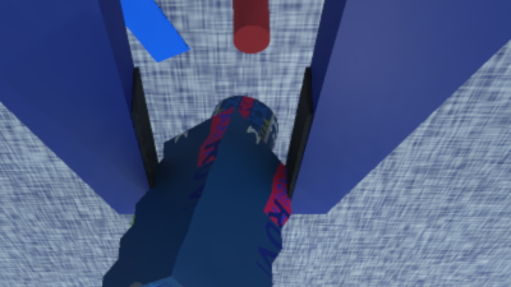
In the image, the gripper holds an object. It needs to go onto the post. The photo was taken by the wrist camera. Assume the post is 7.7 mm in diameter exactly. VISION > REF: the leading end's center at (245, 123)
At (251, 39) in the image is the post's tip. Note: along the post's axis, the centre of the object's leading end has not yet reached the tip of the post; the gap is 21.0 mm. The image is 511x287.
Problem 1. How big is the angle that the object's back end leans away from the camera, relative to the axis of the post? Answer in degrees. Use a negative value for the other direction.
-12
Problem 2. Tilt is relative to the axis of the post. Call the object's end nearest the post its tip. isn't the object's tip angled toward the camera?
no
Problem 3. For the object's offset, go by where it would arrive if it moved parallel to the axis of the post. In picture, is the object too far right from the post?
No
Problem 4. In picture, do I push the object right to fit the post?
Yes
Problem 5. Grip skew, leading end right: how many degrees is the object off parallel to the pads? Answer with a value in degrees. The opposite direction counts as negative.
+15
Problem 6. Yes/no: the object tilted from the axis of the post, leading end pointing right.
yes
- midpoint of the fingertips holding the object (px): (222, 199)
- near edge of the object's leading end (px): (246, 95)
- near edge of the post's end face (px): (251, 25)
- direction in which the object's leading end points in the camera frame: [0.25, -0.81, 0.53]
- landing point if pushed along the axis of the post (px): (244, 39)
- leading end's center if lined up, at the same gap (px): (253, 123)
